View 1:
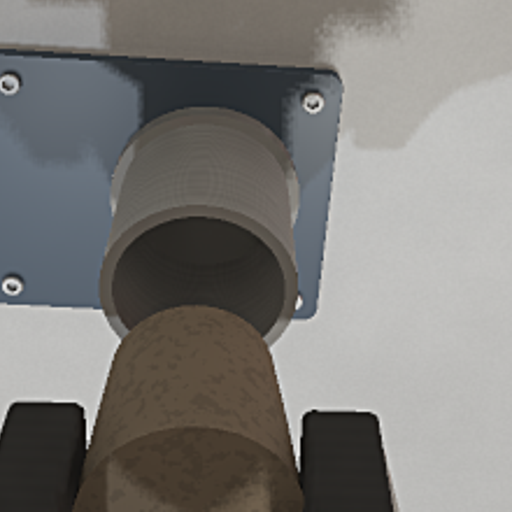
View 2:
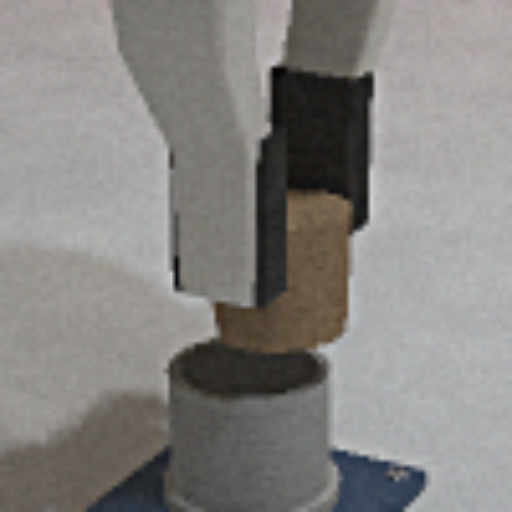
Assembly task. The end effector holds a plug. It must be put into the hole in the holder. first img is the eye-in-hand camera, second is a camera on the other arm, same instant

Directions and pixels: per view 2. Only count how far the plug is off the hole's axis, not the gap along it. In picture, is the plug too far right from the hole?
Yes

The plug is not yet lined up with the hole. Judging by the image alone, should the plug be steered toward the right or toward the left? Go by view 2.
Toward the left

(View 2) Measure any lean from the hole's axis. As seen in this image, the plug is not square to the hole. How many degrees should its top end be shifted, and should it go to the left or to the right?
2.3 degrees, to the right

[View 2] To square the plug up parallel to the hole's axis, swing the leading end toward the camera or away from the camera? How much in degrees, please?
3.8 deg away

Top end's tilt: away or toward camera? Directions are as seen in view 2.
away

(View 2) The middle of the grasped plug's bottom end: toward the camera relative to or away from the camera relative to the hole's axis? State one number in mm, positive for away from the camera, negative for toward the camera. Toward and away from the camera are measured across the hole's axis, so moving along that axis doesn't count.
-3.7

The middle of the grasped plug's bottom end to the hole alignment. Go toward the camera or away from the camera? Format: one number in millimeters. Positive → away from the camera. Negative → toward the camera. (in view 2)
3.7

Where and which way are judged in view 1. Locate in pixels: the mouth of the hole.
(198, 291)

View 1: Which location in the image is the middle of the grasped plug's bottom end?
(192, 377)

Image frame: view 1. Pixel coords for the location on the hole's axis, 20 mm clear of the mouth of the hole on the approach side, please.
(191, 394)

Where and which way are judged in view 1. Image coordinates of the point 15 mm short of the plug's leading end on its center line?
(191, 462)

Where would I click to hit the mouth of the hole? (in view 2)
(249, 367)

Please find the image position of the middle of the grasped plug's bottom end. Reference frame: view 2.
(282, 329)

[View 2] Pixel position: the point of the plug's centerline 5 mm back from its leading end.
(280, 305)

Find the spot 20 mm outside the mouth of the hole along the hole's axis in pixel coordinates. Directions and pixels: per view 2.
(247, 272)

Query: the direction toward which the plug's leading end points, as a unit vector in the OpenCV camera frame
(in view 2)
[0.02, 0.92, 0.39]

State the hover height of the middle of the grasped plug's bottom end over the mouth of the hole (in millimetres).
9.6

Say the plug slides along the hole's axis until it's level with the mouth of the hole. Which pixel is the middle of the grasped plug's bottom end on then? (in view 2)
(282, 374)

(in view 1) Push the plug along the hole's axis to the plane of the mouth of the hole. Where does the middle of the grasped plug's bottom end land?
(195, 329)

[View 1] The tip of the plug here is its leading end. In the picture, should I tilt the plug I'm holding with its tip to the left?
No

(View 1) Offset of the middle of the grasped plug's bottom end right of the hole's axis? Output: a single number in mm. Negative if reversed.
0.0
